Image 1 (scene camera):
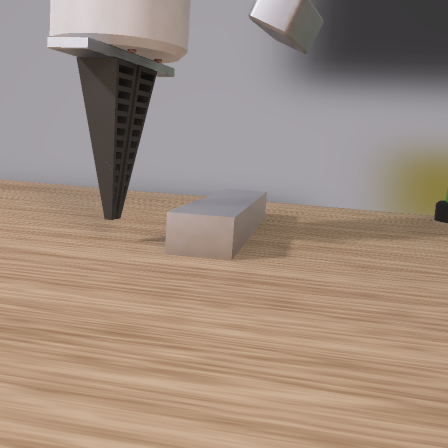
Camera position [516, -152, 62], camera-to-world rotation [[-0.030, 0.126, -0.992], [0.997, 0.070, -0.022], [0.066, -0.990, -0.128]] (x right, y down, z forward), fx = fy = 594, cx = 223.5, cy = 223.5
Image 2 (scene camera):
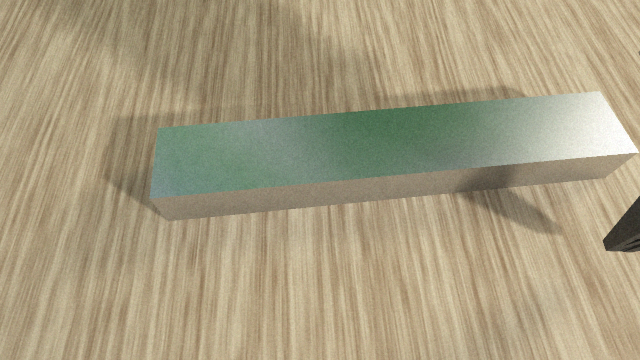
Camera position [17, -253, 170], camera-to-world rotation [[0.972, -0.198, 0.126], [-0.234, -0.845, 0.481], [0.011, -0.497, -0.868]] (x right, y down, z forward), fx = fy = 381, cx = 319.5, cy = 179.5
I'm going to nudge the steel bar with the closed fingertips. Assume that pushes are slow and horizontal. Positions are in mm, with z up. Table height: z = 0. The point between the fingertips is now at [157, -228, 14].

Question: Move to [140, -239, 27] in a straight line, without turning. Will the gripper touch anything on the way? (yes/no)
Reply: no
